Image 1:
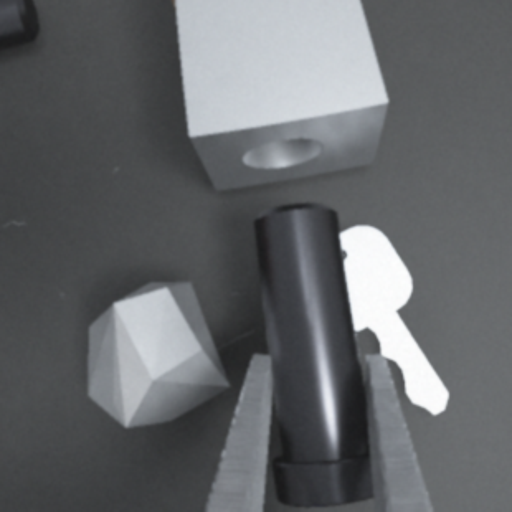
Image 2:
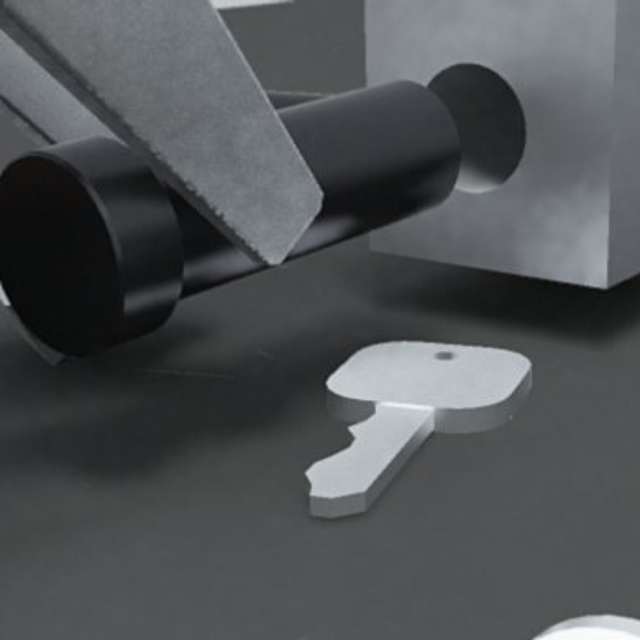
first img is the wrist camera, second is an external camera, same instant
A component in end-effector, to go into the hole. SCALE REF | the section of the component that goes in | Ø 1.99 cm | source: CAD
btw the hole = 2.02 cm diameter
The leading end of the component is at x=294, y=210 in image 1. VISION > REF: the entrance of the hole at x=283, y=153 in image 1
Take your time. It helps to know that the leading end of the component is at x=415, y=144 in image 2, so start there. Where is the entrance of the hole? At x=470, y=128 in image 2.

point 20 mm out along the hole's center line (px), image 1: x=298, y=230
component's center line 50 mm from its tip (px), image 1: x=323, y=416
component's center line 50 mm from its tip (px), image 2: x=169, y=220
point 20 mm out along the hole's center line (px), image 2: x=395, y=150
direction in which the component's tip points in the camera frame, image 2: [0.67, -0.30, 0.68]
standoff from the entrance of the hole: 14.9 mm
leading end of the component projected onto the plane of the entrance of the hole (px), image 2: x=469, y=128
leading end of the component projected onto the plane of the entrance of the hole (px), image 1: x=283, y=154
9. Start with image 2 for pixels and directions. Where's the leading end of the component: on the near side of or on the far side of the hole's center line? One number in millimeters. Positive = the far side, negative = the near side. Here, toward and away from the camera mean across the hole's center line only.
0.0
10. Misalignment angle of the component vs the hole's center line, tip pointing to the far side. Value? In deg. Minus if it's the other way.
-4.1
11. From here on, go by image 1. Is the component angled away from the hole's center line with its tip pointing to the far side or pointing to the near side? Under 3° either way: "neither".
neither
